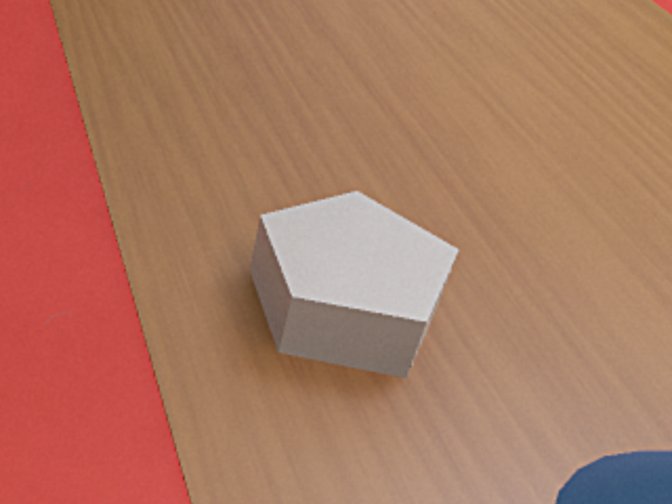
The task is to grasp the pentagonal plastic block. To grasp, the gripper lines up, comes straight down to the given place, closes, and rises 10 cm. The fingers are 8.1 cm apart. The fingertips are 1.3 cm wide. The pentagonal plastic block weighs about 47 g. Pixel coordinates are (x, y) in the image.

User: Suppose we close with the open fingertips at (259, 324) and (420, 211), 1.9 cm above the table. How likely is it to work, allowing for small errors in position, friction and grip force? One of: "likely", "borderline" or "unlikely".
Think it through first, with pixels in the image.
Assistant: Way in: clear.
The fingers overlap it by 0.4 cm from their tips.
Width at the pads: 5.5 cm
Once gripped, the pads press on it head-on.
Weight: about 47 g
Center of mass: (349, 280), 0.3 cm horizontally from the middle of where it's gripped
The pads can hold that.
Answer: likely
